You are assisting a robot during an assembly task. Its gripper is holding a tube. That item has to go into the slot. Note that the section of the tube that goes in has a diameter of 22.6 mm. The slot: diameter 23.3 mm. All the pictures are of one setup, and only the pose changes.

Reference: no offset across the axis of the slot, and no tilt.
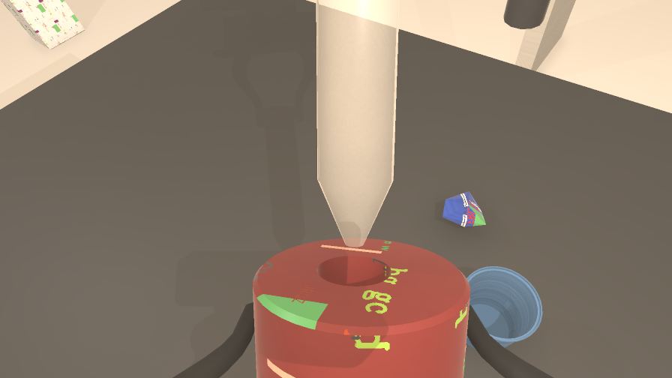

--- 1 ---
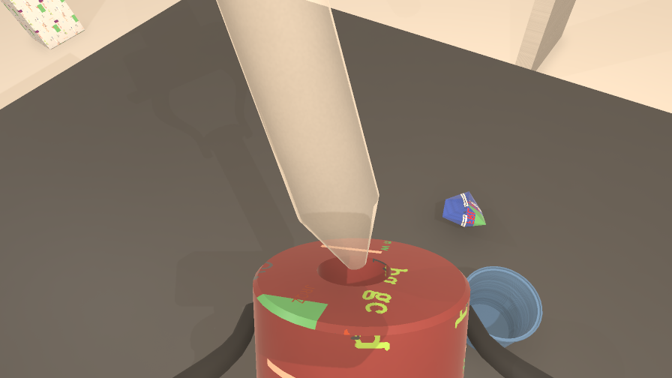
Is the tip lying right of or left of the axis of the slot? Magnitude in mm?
Right, 1 mm
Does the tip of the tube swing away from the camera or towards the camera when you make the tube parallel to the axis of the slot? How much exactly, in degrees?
Towards, 15°
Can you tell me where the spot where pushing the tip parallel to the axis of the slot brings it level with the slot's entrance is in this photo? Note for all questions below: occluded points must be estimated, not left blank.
(356, 281)
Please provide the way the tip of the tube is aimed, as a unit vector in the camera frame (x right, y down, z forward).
[0.27, 0.87, 0.41]

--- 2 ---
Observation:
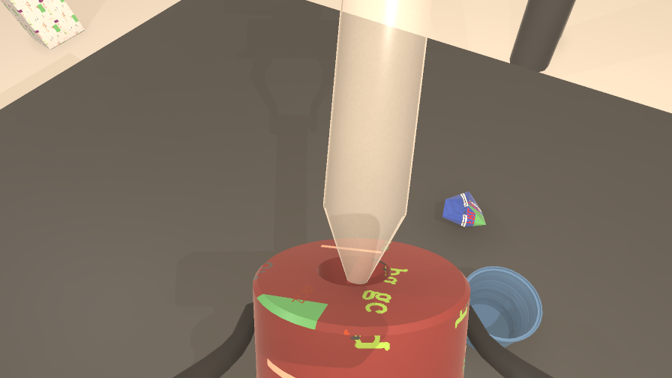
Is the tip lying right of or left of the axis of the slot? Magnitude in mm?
Right, 1 mm
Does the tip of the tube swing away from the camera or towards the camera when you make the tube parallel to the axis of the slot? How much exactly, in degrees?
Away, 4°
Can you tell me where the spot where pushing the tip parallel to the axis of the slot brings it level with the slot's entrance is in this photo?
(357, 288)
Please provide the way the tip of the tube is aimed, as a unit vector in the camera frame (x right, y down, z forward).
[-0.09, 0.99, 0.14]

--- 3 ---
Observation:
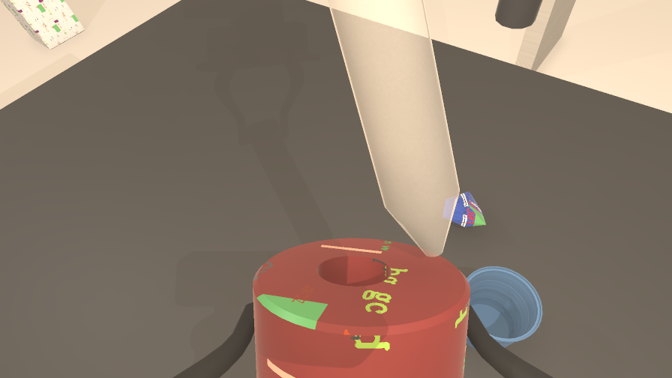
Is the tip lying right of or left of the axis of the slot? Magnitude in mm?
Right, 25 mm
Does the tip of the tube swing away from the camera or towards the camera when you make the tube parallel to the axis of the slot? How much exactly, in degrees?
Towards, 14°
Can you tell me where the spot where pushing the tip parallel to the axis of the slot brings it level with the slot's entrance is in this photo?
(432, 265)
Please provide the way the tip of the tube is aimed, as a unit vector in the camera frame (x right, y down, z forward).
[0.29, 0.88, 0.37]

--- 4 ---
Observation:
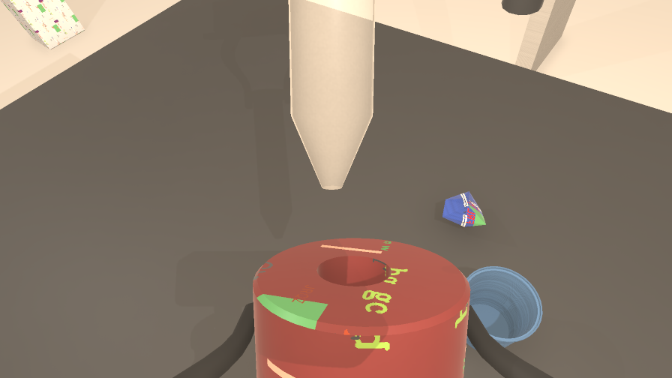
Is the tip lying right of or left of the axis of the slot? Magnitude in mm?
Left, 7 mm
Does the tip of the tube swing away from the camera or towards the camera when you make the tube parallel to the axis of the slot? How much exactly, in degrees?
0°
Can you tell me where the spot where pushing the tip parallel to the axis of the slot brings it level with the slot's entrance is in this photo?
(331, 276)
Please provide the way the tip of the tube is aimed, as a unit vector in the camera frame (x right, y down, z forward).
[0.00, 0.98, 0.20]

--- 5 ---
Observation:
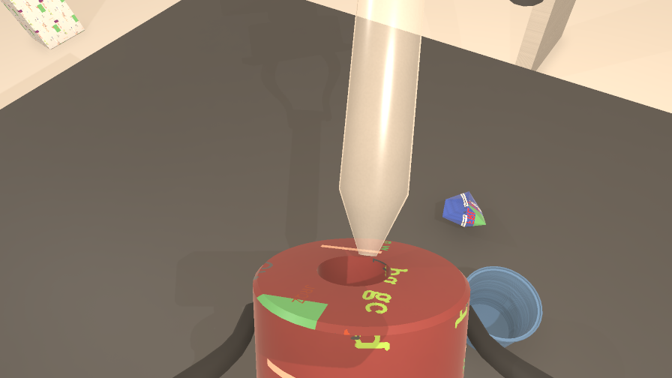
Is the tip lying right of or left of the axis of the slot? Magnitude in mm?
Right, 4 mm
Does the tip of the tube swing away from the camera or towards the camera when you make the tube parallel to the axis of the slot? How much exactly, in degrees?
Away, 16°
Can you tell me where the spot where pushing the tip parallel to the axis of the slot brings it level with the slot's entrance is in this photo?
(367, 265)
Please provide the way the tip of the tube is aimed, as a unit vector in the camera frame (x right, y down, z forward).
[-0.10, 0.99, -0.08]
